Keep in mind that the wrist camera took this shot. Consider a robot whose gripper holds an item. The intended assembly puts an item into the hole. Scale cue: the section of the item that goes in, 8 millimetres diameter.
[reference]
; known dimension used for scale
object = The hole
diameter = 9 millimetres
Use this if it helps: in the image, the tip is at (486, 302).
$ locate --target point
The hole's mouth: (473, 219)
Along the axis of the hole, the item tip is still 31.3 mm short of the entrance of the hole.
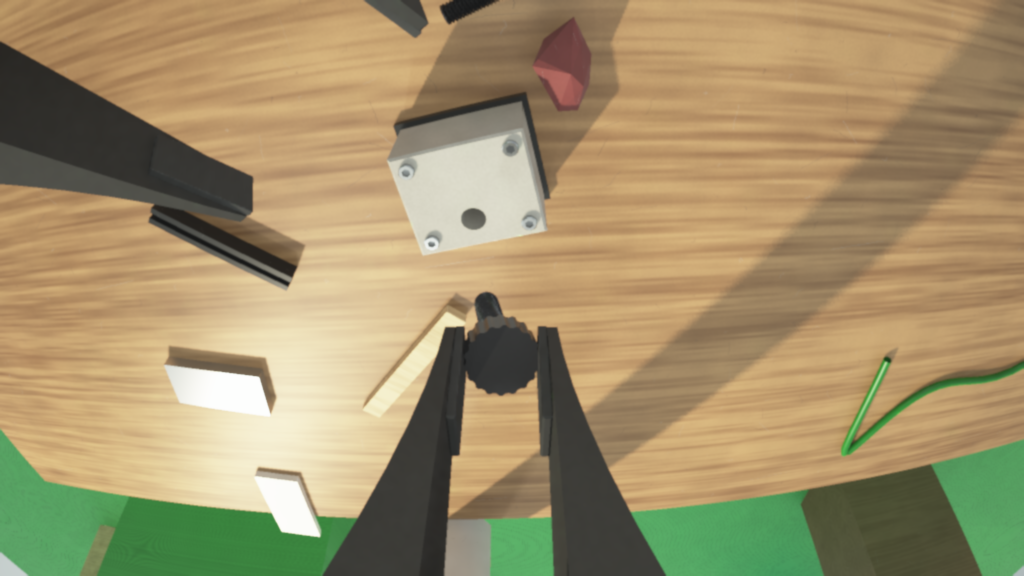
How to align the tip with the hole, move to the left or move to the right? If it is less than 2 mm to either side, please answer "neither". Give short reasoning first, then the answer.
Tip at (486, 302), hole at (473, 219)
Gap along the axis ≈ 31.3 mm
Pushed straight in, it lands at (489, 248)
Its miss has a component of 18.2 px to the right
Scale that way ≈ 2.8 px/mm
Offset = 18.2 / 2.8 = 6.5 mm
Answer: left

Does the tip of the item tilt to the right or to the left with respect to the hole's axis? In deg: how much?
left, 6°

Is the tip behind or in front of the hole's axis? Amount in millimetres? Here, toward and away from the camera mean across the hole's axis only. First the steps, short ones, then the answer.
Tip at (486, 302), hole at (473, 219)
Gap along the axis ≈ 31.3 mm
Pushed straight in, it lands at (489, 248)
Its miss has a component of 28.4 px away from the viewer
Scale that way ≈ 2.38 px/mm
Offset = 28.4 / 2.38 = 11.9 mm
Answer: behind, 11.9 mm

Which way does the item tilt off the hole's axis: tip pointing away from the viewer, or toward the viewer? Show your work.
Tip at (486, 302)
30 mm back along its center line: (496, 338)
If it were straight, that would be at (482, 370)
The difference has a component of 27.2 px toward the viewer
At about 2.63 px/mm, that's 27.2 / 2.63 = 10.3 mm
Its tail end leans asin(10.3 / 30) = 20° that way, so its tip points away from the viewer
Answer: away

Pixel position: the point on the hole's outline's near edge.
(474, 208)

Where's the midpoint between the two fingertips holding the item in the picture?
(501, 345)

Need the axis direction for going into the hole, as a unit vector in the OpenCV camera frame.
[0.00, -0.60, 0.80]

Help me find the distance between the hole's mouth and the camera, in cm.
20.1 cm

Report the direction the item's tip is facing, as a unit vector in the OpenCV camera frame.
[-0.13, -0.30, 0.95]

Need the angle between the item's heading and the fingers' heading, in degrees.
19°
